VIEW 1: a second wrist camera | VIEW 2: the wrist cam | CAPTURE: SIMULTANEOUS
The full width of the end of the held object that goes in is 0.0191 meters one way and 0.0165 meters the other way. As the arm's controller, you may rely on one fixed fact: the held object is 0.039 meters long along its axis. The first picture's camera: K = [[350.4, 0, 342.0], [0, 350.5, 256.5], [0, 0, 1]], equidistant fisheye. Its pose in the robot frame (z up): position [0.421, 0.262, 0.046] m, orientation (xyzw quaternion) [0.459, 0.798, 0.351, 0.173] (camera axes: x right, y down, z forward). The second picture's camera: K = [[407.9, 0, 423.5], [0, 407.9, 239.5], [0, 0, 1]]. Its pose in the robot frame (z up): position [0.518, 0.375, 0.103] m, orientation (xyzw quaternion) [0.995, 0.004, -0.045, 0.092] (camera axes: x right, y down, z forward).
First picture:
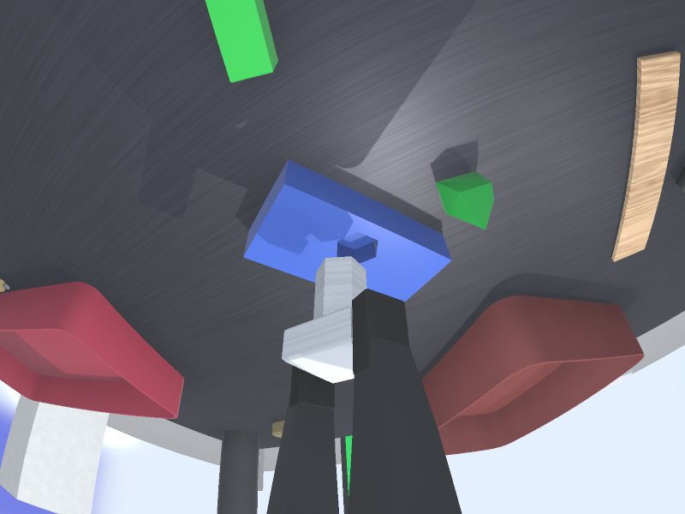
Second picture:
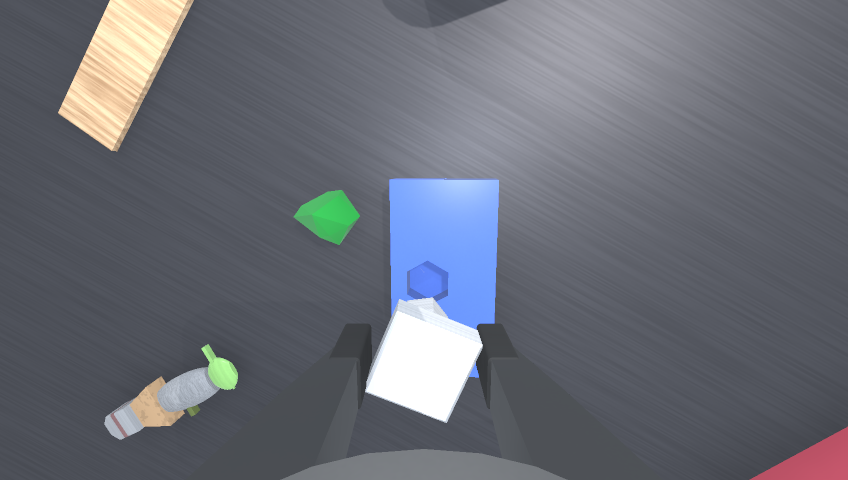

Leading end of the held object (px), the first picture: [340, 270]
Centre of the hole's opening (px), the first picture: [357, 249]
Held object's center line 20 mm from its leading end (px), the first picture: [340, 316]
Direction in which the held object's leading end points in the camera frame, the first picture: [0.00, -0.77, 0.64]
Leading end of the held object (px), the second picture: [422, 319]
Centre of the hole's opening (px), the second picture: [427, 283]
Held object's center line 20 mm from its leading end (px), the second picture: [422, 342]
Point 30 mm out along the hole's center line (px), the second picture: [420, 308]
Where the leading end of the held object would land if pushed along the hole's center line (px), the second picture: [426, 304]
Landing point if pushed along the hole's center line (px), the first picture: [339, 241]

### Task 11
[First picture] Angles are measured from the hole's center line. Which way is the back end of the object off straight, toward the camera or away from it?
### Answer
Away from the camera, by 4°.

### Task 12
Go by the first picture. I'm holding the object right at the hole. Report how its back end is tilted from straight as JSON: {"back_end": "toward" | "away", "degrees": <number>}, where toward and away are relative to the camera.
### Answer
{"back_end": "away", "degrees": 4}

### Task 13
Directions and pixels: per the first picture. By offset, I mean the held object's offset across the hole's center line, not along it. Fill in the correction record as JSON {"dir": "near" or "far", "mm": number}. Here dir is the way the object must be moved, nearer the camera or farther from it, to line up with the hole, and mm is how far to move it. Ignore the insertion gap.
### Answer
{"dir": "far", "mm": 5.7}

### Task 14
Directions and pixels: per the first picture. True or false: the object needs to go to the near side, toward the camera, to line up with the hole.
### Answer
False

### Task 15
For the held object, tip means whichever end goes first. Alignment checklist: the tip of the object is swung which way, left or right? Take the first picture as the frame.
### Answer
right

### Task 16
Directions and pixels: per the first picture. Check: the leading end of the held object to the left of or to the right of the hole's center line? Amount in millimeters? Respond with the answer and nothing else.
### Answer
7.3 mm left

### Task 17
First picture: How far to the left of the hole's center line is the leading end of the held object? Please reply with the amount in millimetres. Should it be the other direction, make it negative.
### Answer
7.3

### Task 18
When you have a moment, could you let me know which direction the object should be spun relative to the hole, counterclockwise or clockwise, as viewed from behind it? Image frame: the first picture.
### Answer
Counterclockwise

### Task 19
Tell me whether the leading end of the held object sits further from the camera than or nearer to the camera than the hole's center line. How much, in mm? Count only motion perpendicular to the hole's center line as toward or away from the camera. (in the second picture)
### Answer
9.1 mm further

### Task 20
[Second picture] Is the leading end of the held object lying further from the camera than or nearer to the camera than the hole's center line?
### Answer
Further
